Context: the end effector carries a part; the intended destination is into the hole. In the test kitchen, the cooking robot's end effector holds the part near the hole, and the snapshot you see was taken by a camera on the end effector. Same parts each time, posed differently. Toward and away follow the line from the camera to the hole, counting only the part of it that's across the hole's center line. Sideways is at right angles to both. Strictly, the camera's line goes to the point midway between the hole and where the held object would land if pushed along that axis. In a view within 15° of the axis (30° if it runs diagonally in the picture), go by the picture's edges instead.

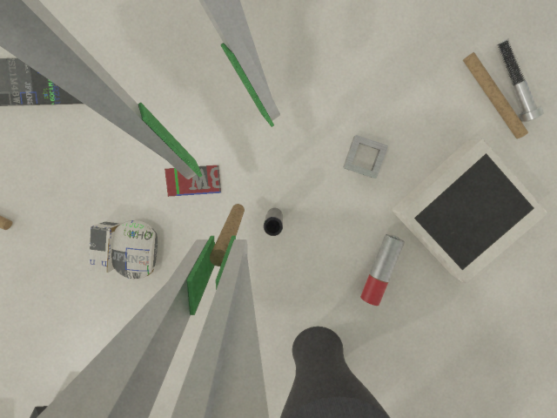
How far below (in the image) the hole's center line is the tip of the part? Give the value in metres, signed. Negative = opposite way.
-0.0104
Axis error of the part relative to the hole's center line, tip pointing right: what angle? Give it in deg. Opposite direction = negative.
-1
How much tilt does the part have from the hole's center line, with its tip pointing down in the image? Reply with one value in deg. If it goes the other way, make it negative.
-9

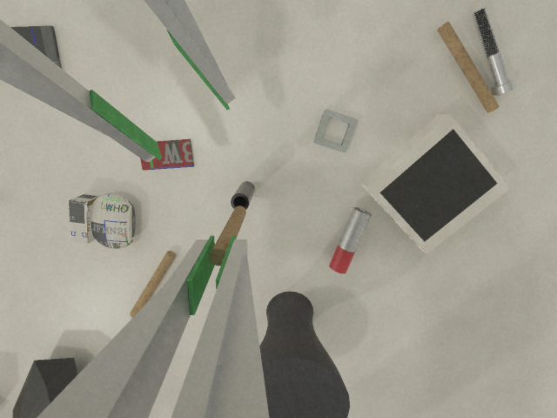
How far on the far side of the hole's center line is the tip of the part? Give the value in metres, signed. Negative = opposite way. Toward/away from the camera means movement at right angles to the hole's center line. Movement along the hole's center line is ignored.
+0.0019
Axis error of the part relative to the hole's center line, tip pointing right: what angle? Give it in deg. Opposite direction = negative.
0
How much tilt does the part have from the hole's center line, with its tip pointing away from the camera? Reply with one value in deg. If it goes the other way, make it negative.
0

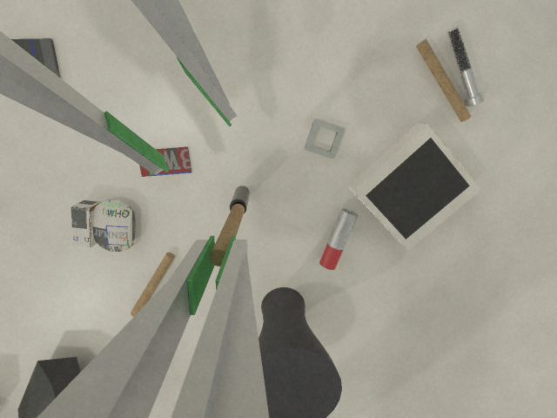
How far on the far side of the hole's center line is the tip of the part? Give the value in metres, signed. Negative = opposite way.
-0.0067
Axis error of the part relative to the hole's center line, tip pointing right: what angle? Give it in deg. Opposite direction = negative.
+2
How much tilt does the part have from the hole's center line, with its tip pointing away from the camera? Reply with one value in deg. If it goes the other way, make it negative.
-1

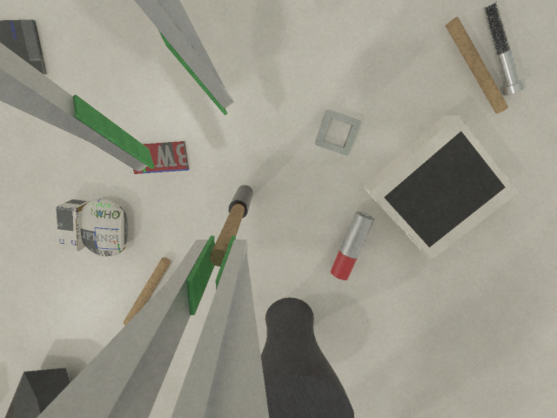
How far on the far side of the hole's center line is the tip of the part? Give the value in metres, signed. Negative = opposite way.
0.0000
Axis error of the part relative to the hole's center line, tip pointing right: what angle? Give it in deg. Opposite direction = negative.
0
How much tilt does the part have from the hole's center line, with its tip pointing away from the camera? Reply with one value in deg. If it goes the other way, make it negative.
0
